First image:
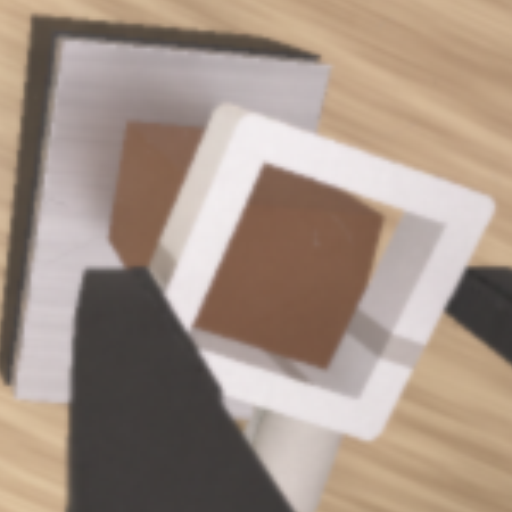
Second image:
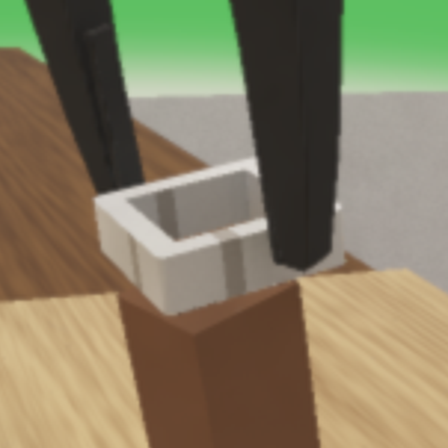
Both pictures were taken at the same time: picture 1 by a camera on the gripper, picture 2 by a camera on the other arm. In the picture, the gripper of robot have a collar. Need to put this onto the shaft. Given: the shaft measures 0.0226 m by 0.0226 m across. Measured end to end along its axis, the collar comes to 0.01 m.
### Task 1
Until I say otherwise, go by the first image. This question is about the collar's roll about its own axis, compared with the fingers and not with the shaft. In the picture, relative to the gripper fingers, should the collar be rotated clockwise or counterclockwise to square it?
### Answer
It should be rotated counterclockwise.

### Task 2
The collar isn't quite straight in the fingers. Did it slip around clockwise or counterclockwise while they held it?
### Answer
It slipped around clockwise, 19 degrees.

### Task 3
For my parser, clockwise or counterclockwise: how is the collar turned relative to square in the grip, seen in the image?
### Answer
clockwise

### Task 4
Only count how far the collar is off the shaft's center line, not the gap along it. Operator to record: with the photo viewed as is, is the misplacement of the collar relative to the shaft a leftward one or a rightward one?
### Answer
Leftward

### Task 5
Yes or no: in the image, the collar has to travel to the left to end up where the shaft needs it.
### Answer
No

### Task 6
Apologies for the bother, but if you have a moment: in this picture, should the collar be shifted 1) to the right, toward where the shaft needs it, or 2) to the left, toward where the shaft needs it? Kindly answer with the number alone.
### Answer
1

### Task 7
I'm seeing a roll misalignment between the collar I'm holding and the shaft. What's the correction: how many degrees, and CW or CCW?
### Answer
13° CCW

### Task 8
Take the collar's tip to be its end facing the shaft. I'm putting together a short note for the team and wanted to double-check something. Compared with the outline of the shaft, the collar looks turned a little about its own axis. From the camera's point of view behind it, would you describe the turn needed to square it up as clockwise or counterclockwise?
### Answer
Counterclockwise

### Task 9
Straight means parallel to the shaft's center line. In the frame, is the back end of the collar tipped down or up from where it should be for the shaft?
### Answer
up

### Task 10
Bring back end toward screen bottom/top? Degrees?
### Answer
Toward screen bottom, 2°

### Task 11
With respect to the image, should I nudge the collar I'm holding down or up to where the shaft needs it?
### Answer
down

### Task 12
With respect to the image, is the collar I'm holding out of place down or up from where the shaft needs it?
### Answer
up

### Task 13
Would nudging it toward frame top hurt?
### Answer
Yes
